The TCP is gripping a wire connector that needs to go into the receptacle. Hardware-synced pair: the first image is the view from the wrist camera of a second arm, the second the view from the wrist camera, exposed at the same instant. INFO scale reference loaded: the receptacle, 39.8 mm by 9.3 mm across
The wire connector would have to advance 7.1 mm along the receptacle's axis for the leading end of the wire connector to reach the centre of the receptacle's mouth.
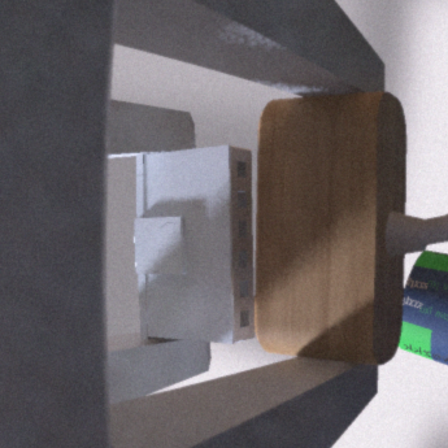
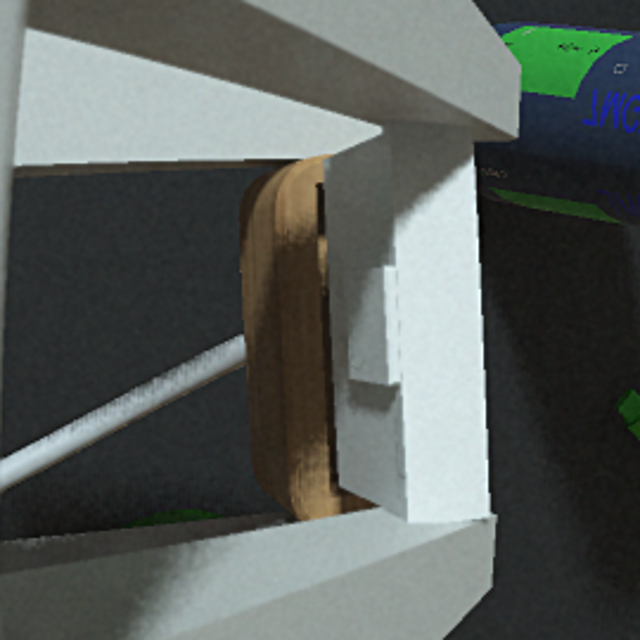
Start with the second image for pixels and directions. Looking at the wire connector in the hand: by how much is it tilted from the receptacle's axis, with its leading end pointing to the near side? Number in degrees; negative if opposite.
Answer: 0.3

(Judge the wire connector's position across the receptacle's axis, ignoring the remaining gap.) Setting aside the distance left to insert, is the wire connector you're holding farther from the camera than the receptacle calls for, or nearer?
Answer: Nearer

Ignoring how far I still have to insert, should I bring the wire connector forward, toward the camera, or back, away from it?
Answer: I should bring it back.

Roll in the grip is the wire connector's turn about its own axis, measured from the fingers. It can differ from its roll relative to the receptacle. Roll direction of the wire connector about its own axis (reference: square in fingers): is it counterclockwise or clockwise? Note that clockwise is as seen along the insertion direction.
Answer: counterclockwise

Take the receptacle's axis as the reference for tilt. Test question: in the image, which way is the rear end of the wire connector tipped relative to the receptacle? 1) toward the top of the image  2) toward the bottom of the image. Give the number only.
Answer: 1

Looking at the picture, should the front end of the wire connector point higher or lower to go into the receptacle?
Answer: higher

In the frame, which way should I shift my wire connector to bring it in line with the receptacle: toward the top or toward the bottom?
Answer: bottom

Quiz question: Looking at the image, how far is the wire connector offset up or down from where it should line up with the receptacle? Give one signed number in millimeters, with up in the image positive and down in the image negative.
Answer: +2.3 mm
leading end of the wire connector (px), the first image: [242, 244]
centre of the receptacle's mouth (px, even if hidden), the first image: [277, 231]
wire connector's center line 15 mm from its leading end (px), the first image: [183, 244]
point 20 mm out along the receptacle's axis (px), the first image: [194, 229]
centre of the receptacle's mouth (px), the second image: [357, 339]
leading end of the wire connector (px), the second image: [363, 321]
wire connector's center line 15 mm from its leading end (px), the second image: [408, 322]
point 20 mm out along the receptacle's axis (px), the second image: [413, 350]
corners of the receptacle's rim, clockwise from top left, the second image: [315, 183], [385, 181], [398, 490], [330, 497]
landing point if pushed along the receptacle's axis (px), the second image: [346, 318]
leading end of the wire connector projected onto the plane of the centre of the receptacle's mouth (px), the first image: [274, 245]

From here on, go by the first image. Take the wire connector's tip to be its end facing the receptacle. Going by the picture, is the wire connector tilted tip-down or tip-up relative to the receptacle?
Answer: tip-up

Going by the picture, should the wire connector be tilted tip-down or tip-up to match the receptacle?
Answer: tip-down

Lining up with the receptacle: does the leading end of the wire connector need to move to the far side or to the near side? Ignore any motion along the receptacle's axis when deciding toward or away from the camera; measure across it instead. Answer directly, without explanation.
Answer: far side

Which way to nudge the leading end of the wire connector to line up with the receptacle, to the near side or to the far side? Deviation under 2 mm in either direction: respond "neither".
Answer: neither
